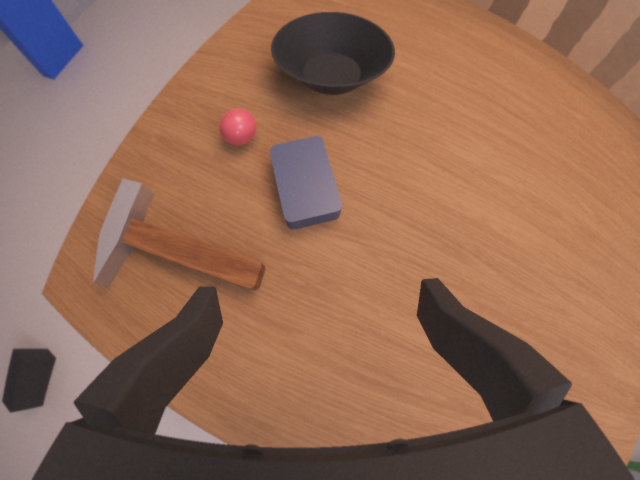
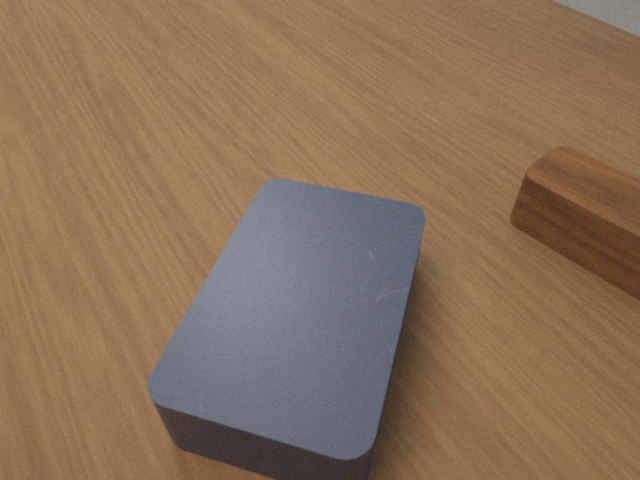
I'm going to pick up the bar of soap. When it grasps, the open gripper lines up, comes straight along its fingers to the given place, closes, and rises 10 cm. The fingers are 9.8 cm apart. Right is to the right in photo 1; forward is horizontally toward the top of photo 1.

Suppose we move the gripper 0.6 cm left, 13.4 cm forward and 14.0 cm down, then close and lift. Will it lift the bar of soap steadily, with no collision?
Yes.

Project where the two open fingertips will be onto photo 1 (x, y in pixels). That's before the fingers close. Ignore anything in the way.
[266, 180] and [360, 176]
